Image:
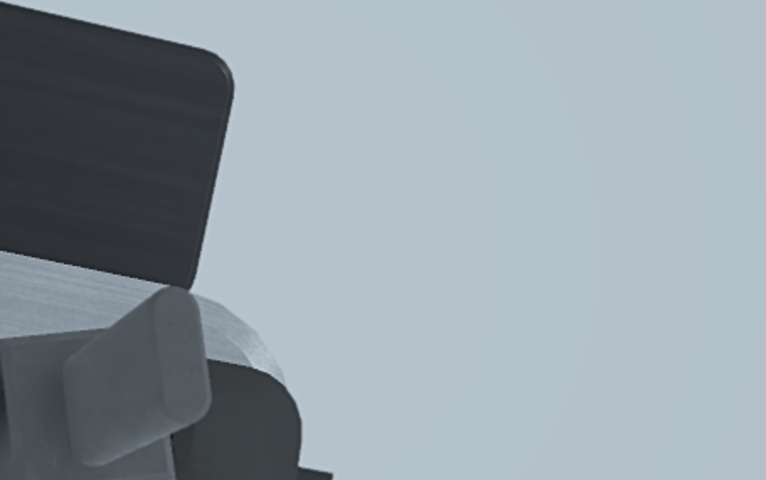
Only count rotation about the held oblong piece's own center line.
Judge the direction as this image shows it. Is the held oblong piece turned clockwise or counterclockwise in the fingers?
counterclockwise

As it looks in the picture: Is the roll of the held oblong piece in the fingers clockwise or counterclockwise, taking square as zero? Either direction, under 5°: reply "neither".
counterclockwise

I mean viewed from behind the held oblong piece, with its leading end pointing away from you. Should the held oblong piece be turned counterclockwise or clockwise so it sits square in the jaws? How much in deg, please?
17° counterclockwise

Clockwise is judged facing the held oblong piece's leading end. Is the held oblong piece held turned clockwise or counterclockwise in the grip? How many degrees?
17° counterclockwise
